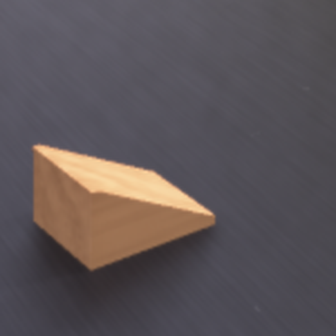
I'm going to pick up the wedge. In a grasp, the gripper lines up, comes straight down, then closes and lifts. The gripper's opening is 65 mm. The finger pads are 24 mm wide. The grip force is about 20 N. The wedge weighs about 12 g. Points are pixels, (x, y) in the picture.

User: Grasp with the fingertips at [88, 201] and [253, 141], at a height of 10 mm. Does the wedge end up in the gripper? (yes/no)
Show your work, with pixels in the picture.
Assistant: Way in: a finger hits the wedge at [56, 152].
Answer: no
